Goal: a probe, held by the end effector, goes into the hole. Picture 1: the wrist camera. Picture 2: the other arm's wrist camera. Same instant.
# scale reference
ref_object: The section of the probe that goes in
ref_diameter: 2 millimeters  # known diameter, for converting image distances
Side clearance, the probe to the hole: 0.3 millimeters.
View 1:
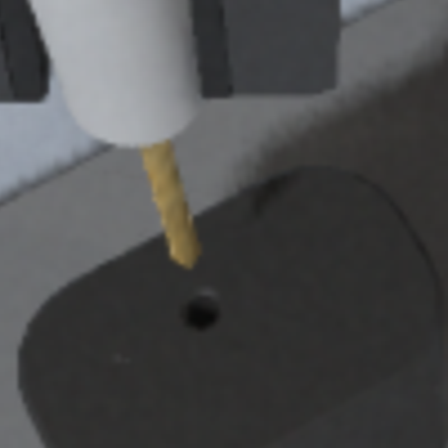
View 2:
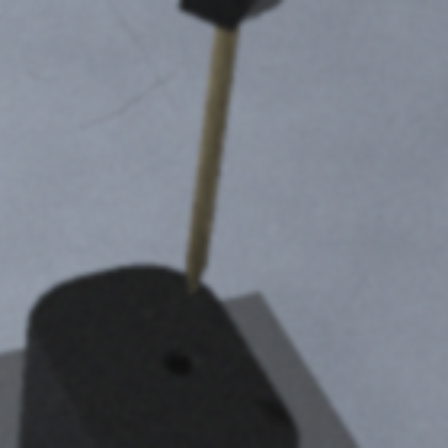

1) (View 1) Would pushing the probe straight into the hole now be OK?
Yes. It's lined up and straight, so slide it straight in.
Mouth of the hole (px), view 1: (202, 309)
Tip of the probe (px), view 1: (189, 265)
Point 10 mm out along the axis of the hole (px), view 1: (188, 257)
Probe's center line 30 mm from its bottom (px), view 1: (138, 83)
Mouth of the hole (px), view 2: (181, 362)
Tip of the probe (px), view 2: (192, 292)
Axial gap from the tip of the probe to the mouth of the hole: 8.4 mm
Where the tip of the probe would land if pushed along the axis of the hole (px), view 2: (181, 361)
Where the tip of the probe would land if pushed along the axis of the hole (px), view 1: (201, 309)
